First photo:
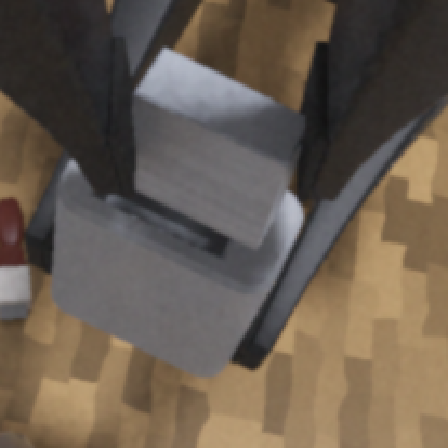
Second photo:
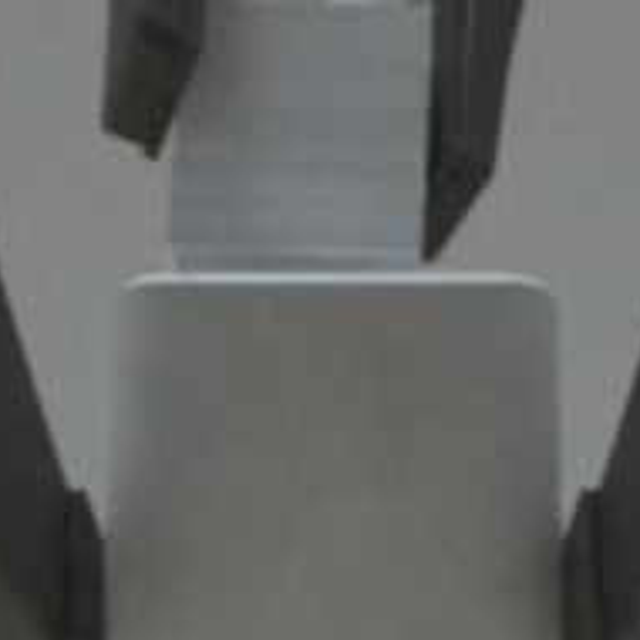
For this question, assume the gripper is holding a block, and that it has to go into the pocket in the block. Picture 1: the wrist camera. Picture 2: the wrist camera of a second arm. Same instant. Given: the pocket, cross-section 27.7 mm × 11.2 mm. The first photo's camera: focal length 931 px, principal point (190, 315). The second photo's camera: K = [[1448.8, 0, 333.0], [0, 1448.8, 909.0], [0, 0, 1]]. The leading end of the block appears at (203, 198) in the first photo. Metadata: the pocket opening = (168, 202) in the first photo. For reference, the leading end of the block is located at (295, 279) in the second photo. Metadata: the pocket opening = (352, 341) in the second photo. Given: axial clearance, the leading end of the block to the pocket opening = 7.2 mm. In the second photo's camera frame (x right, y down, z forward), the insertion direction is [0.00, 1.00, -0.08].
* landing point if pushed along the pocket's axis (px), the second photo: (295, 342)

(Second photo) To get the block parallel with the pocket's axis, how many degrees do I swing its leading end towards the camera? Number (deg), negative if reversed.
-2

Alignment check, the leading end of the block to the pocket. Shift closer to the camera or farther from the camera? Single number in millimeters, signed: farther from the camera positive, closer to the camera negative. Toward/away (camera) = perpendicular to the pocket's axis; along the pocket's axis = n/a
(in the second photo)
-0.2

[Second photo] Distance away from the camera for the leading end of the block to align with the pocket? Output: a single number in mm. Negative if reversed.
-0.2
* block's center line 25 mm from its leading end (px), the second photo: (308, 69)
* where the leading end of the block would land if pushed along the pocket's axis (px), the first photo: (197, 216)
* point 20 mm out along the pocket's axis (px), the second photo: (352, 167)

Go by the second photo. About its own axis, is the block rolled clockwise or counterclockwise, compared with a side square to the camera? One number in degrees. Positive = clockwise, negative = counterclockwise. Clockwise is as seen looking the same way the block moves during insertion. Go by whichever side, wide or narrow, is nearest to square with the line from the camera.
+6

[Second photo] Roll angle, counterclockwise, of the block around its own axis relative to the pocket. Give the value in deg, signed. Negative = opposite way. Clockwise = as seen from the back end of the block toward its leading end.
-3

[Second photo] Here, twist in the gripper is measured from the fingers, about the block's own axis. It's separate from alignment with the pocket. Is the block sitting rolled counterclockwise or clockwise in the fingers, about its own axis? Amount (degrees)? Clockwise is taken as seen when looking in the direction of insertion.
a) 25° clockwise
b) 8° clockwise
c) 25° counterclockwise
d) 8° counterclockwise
a
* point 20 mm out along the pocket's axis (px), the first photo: (185, 145)

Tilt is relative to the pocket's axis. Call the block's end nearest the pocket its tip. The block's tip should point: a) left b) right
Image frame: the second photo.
b

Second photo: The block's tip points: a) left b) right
a
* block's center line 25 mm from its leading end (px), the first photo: (220, 120)
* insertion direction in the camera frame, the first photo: [-0.16, 0.39, 0.90]
